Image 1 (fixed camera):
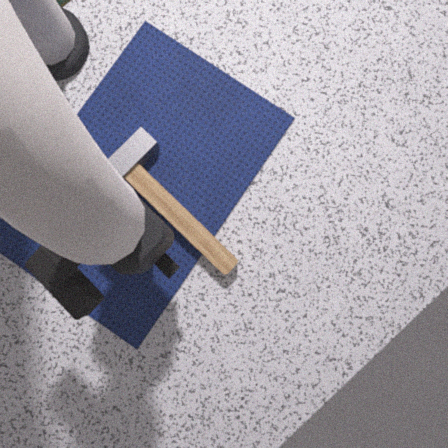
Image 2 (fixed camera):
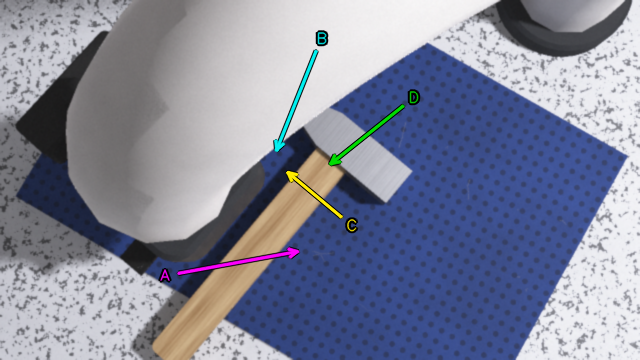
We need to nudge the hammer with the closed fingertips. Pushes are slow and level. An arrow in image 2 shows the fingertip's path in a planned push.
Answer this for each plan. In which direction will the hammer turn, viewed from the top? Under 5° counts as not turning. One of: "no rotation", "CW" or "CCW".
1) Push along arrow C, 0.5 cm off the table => CW
